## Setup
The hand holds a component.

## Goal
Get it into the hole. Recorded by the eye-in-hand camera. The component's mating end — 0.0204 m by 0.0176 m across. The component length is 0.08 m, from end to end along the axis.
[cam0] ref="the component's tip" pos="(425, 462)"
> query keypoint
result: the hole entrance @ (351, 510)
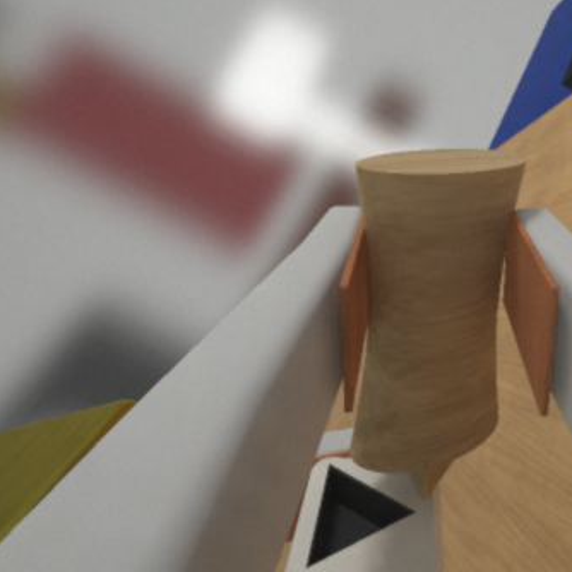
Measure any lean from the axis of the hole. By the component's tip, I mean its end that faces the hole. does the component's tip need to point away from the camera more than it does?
no
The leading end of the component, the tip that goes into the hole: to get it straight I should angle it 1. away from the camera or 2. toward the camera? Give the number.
2
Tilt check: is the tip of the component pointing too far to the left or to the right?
left
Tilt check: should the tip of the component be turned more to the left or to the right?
right
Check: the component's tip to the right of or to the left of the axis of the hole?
Right
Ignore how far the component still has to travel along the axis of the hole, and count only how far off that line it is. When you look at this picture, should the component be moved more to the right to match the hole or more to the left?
left
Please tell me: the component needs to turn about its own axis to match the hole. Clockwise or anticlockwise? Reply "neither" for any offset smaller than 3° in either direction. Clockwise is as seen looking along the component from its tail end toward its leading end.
Clockwise
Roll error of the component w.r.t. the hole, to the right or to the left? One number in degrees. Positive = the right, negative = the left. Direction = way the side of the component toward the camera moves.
26.6
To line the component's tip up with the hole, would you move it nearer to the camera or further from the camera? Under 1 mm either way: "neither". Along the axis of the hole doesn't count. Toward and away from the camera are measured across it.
Nearer
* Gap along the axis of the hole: 3.3 mm
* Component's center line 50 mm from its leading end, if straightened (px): (427, 282)
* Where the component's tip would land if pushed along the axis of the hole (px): (425, 473)
